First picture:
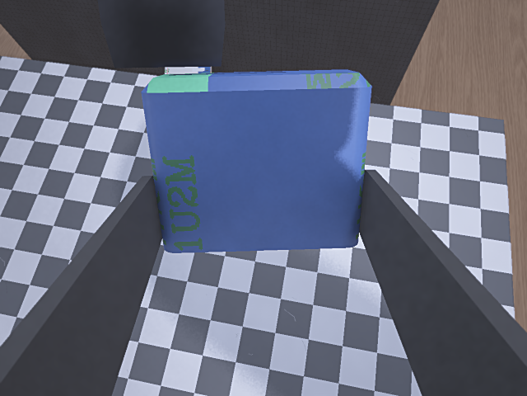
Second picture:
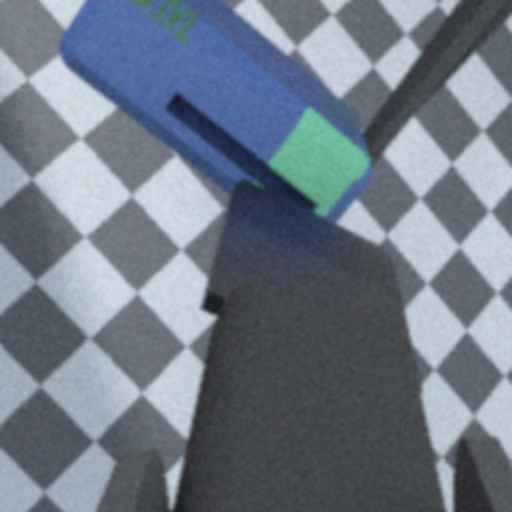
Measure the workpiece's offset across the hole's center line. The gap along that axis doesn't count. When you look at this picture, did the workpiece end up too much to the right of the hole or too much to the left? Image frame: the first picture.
left
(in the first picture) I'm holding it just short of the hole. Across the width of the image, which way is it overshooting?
To the left.
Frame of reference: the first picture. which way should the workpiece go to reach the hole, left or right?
right
